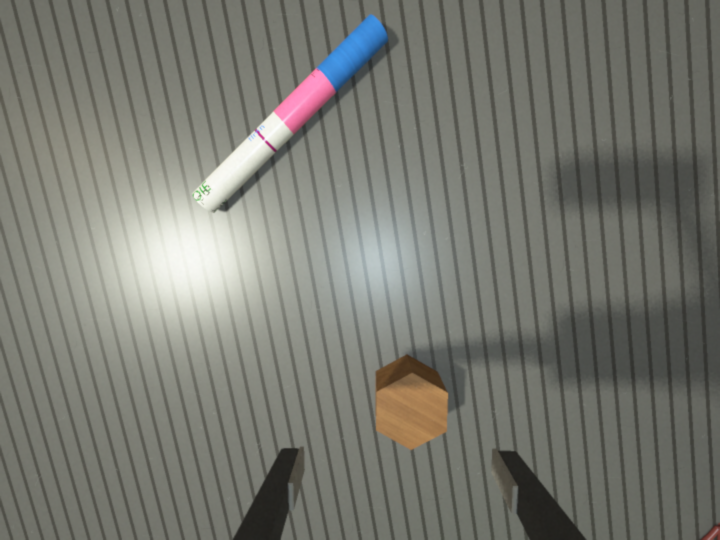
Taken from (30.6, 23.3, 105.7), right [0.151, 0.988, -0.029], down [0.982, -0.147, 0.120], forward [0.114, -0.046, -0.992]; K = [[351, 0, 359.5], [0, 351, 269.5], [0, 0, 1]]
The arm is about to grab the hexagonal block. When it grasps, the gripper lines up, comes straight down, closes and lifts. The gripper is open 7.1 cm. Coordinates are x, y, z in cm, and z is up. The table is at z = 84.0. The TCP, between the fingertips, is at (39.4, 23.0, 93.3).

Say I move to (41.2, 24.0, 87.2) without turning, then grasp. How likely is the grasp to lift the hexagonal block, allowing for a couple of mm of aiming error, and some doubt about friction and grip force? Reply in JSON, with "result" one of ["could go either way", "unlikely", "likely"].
{"result": "unlikely"}
